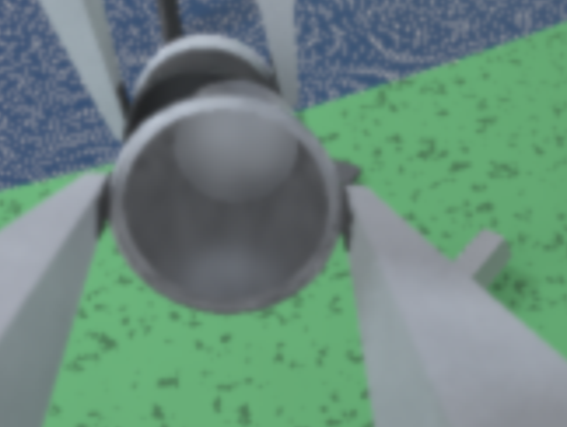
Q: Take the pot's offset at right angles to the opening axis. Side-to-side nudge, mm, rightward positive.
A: -8.5 mm
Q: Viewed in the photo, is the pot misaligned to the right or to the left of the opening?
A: Right
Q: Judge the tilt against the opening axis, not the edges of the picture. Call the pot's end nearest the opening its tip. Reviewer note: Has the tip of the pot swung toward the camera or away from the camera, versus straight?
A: The tip has swung 5° away from the camera.
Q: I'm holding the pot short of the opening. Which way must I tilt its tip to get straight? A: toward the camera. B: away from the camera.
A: A
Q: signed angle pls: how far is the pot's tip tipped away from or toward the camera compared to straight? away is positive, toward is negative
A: +5°
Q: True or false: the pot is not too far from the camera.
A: True
